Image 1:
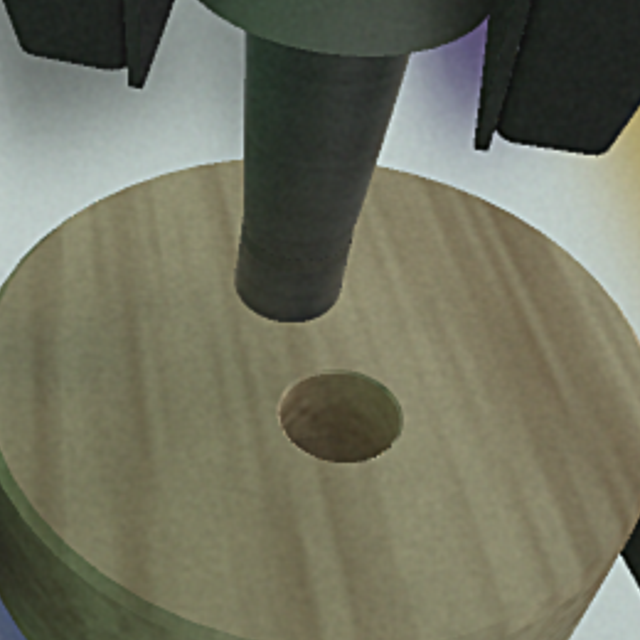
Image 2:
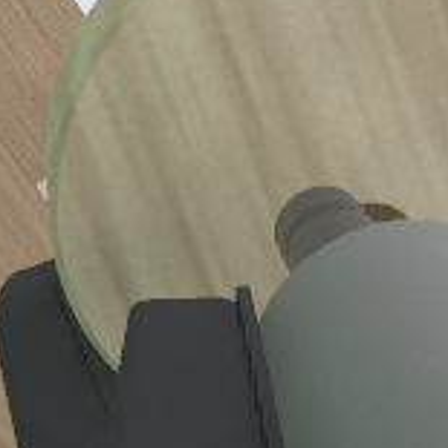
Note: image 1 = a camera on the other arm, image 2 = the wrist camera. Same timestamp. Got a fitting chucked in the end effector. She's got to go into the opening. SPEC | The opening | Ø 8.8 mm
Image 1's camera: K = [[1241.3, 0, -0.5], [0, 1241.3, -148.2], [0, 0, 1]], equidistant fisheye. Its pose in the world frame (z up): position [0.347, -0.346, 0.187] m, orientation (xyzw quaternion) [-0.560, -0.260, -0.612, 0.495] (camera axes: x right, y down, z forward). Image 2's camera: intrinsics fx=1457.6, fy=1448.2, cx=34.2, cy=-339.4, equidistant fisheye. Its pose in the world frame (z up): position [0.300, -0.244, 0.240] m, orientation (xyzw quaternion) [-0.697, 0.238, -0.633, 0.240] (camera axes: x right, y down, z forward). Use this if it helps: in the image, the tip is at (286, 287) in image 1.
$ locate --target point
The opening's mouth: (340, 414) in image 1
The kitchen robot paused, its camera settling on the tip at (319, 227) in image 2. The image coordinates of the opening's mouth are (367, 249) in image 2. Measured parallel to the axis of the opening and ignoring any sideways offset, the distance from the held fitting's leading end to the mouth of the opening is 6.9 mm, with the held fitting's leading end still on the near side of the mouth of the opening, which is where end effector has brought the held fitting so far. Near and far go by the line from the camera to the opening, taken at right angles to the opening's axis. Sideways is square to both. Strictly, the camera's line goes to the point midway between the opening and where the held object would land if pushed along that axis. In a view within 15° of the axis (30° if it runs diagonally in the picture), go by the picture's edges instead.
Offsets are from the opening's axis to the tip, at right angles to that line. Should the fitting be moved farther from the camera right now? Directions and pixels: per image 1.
No
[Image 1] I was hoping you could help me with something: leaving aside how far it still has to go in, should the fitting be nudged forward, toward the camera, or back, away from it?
forward
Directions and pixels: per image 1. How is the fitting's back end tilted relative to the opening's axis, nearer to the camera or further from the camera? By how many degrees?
0°
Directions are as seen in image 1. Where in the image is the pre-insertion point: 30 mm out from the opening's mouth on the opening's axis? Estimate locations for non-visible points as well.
(420, 68)
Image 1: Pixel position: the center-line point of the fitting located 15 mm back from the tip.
(315, 119)
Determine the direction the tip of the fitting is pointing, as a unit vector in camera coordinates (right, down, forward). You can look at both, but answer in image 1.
[0.00, 0.92, 0.40]
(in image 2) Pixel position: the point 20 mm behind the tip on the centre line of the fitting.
(374, 319)
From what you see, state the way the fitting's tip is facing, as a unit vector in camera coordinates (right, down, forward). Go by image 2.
[-0.01, 0.05, 1.00]
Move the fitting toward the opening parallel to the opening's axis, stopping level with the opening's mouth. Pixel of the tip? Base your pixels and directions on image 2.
(304, 202)
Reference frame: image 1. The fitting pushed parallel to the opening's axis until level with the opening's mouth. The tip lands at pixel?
(274, 353)
